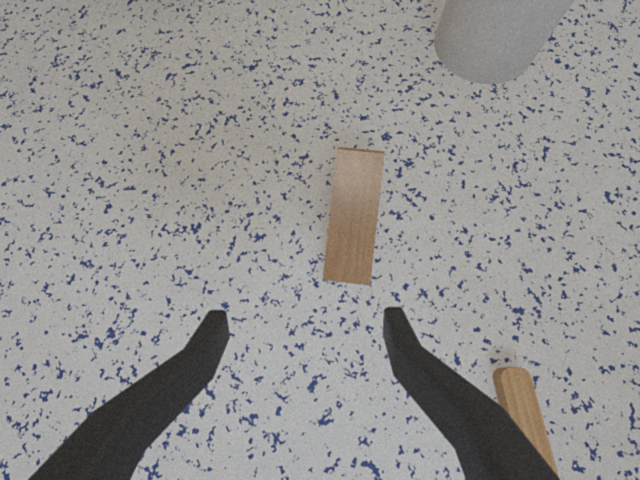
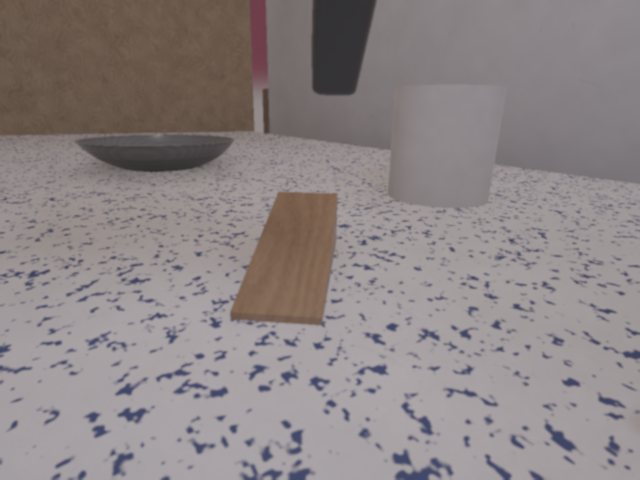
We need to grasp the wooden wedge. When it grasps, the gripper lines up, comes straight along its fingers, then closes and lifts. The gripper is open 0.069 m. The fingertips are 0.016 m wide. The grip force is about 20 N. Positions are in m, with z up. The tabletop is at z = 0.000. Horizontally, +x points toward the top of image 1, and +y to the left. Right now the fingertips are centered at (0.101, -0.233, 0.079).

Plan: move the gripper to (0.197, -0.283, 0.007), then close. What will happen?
A finger hits the wooden wedge on the way in.

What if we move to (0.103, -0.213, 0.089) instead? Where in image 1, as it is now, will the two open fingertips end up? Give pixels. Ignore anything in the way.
(174, 317) and (337, 314)

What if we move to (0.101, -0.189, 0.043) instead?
(167, 331) and (293, 329)
